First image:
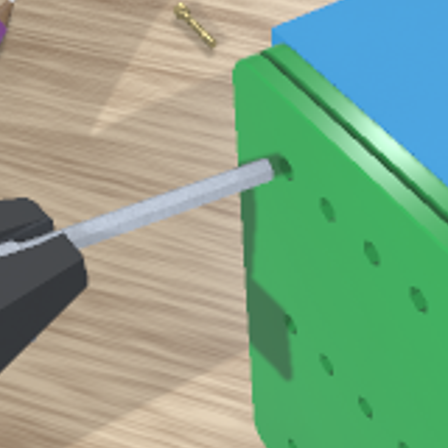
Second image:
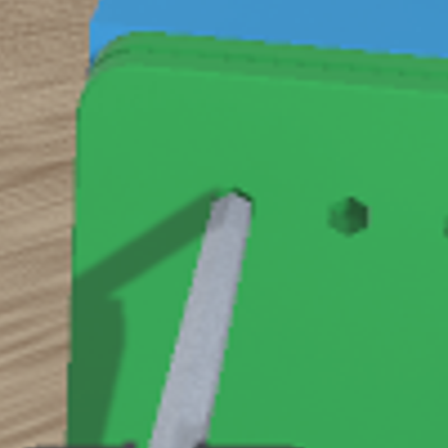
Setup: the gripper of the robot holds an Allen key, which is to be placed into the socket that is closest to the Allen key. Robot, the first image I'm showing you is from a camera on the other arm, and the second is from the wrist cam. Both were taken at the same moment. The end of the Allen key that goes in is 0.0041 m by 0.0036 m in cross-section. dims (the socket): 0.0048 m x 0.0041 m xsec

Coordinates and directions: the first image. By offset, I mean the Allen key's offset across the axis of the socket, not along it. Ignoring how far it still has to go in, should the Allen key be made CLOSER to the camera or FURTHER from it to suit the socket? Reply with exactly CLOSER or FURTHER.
FURTHER
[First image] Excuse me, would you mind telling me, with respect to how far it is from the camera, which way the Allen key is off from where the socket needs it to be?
Too near the camera
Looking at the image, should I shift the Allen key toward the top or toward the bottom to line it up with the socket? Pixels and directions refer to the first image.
Shift it toward the bottom of the image.
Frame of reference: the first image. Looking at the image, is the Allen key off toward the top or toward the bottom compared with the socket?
It's off toward the top of the image.
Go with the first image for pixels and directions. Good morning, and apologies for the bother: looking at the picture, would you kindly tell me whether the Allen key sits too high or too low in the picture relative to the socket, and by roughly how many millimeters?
Too high, by 1.2 mm
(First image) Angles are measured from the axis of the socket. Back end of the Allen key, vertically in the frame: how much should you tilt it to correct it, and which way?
5°, down
